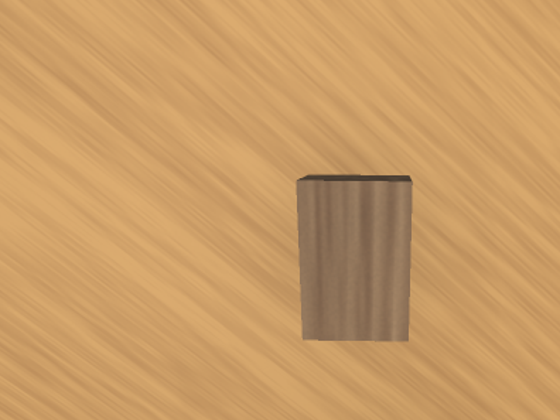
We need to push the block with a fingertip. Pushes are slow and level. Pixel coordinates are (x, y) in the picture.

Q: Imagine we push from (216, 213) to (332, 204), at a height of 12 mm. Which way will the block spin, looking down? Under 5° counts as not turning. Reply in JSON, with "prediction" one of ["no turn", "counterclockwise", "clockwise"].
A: {"prediction": "clockwise"}
